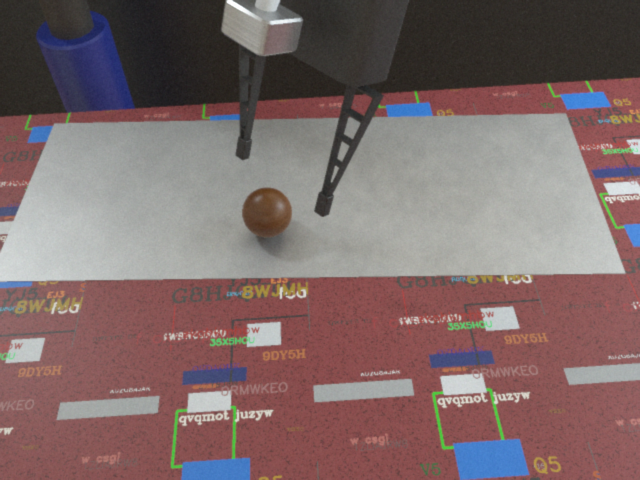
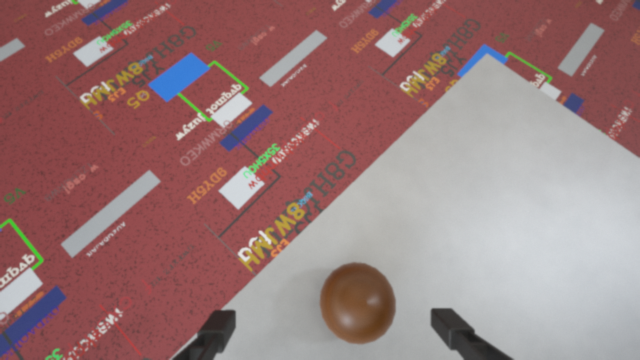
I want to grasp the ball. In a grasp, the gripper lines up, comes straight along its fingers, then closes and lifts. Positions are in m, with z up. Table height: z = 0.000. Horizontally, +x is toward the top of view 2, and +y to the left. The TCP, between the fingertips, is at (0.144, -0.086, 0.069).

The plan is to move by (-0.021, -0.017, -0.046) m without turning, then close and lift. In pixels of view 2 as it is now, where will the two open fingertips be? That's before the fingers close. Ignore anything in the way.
(280, 349) and (432, 347)

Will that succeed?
No

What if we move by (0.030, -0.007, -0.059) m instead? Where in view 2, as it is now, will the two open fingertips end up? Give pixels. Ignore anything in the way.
(272, 260) and (402, 260)

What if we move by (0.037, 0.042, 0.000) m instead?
(158, 238) and (338, 237)
